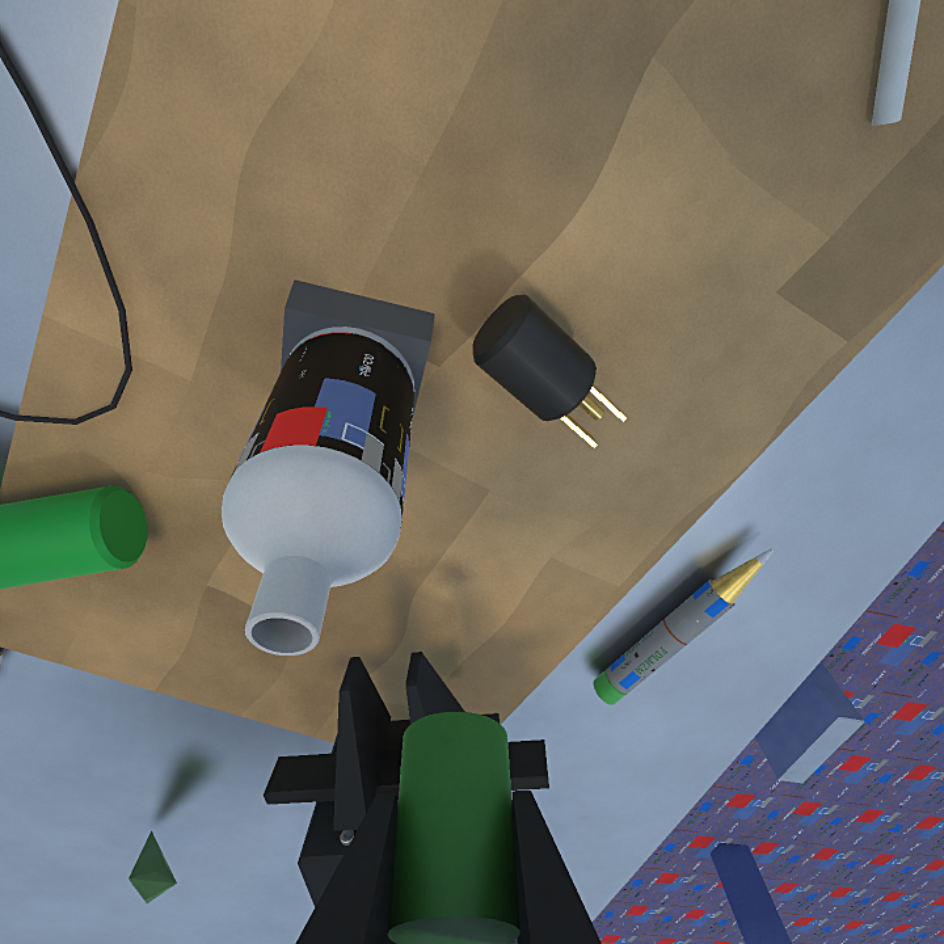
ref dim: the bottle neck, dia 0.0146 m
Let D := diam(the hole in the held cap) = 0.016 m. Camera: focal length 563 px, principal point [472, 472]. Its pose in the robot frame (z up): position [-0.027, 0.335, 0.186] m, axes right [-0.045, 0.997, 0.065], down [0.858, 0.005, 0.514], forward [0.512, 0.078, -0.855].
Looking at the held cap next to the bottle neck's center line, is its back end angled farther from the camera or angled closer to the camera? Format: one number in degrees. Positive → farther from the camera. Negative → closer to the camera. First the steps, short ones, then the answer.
Leading end at [455, 737]
30 mm back along its center line: [454, 928]
If it were straight, that would be at [456, 928]
The difference has a component of 0.3 px closer to the camera
At about 1.95 px/mm, that's 0.3 / 1.95 = 0.2 mm
Its back end leans asin(0.2 / 30) = 0° that way
Final answer: 0
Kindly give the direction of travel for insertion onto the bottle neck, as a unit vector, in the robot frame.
[-0.15, 0.03, -0.99]
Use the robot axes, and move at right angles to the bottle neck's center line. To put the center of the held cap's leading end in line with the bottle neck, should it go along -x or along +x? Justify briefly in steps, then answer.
Move right ≈ -36.5 mm, along [0.13, 0.99, 0.01]
Move farther from the camera ≈ -7.7 mm, along [0.98, -0.13, -0.15]
x: -36.5 × 0.13 + -7.7 × 0.98 = -12.3 mm
Final answer: -x
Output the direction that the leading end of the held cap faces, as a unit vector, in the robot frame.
[-0.14, 0.04, -0.99]
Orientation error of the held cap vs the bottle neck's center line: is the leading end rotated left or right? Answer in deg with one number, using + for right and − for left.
+1
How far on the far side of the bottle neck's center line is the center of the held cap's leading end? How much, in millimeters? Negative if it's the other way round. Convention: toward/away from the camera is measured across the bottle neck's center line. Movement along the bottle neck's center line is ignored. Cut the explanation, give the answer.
+7.7
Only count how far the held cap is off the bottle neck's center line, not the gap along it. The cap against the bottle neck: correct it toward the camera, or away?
toward the camera
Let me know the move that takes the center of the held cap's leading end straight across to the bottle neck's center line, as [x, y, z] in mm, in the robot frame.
[-12.3, -35.2, 0.7]
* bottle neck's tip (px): [282, 636]
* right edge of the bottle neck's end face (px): [319, 639]
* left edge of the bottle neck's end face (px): [244, 633]
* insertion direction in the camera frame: [-0.03, -0.63, 0.77]
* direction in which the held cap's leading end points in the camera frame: [-0.02, -0.63, 0.78]
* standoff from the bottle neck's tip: 14.5 mm
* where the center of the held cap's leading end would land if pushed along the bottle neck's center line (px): [455, 670]
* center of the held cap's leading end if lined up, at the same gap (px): [263, 705]
